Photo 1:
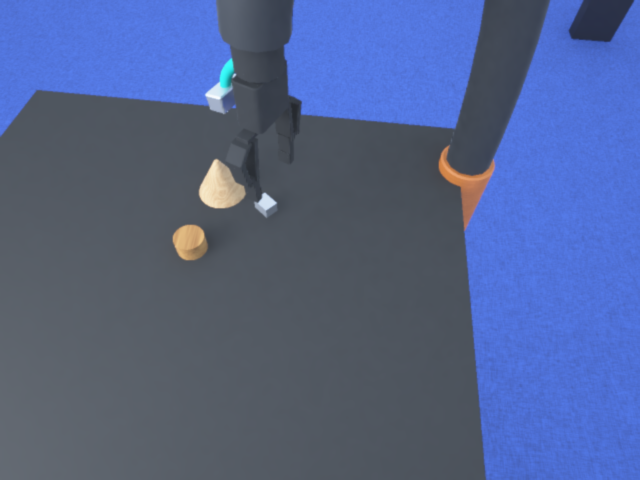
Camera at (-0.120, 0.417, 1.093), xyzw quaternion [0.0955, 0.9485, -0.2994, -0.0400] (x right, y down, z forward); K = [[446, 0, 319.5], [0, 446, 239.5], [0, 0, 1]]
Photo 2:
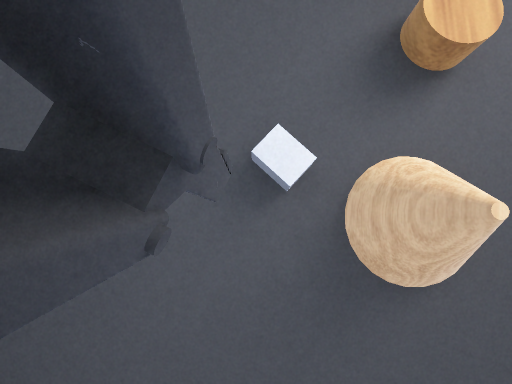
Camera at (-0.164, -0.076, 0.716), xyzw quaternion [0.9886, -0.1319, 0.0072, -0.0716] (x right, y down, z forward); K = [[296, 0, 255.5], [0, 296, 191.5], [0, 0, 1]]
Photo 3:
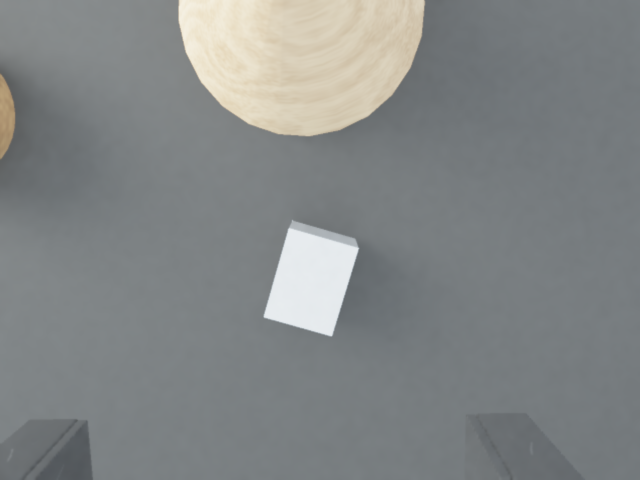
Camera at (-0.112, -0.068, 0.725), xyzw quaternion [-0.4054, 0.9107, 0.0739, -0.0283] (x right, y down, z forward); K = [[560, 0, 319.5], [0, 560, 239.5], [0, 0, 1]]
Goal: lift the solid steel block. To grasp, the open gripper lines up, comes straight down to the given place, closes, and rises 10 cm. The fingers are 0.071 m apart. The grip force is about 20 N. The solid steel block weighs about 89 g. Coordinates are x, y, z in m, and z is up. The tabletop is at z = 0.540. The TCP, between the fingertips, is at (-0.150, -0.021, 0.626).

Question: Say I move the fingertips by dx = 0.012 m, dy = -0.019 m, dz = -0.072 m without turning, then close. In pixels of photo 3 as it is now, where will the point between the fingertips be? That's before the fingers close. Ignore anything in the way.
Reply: (316, 273)

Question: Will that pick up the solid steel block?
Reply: Yes
